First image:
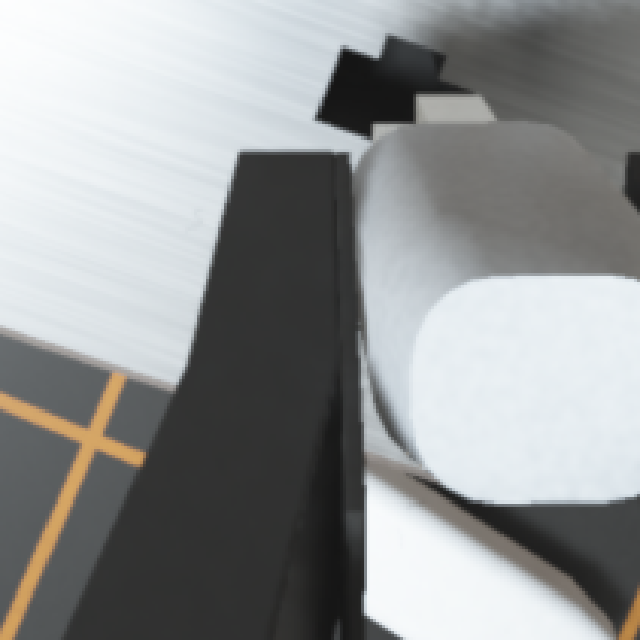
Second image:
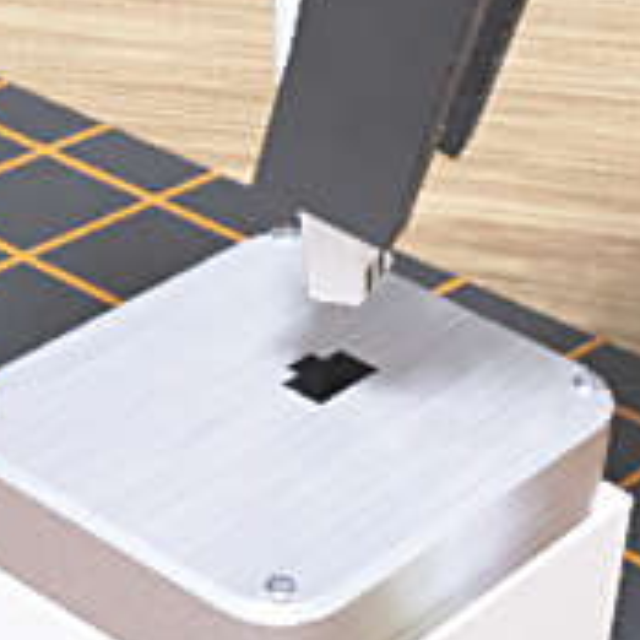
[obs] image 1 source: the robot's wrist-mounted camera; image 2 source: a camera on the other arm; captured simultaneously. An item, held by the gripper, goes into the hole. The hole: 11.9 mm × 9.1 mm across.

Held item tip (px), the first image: [447, 166]
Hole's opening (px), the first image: [394, 106]
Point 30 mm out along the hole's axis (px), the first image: [418, 249]
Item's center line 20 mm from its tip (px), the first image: [485, 246]
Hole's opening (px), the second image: [330, 377]
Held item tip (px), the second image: [350, 283]
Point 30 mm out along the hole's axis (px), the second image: [342, 166]
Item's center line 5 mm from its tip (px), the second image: [350, 247]
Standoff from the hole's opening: 12 mm
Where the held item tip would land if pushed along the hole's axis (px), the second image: [345, 365]
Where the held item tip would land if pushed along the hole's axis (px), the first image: [435, 115]

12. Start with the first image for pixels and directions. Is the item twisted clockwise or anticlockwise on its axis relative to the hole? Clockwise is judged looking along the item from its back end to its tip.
Anticlockwise

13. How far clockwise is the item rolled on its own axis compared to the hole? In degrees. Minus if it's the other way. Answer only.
-19.7

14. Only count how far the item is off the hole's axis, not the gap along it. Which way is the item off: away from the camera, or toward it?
away

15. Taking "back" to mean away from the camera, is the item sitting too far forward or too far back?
too far back

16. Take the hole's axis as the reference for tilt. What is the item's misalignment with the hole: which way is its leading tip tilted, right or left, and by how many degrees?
Left, 3.0 degrees

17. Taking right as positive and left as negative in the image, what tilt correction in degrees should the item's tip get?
3.0°

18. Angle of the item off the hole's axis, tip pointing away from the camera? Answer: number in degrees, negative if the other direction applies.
+4.8

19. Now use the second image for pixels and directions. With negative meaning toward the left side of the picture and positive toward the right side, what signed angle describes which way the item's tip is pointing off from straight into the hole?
+4.4°

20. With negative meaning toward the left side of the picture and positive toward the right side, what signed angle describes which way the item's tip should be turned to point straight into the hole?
-4.4°
